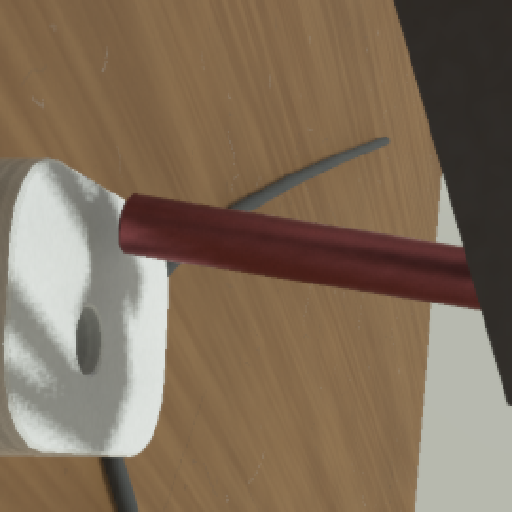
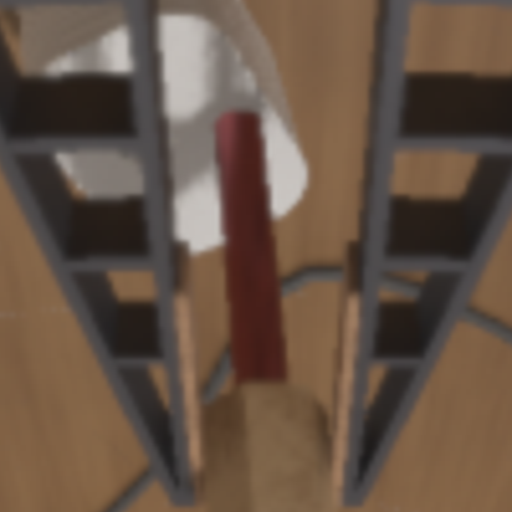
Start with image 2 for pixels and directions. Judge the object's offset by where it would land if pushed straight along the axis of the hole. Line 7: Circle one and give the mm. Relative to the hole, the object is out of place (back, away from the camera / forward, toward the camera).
Forward, toward the camera, 3 mm

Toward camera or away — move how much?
3 mm away from the camera.

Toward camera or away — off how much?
3 mm toward the camera.

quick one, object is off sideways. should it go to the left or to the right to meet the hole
to the left

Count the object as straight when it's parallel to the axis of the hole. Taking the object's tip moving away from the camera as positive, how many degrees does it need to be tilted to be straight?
8°

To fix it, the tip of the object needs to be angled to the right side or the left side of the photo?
It needs to be angled to the left side.
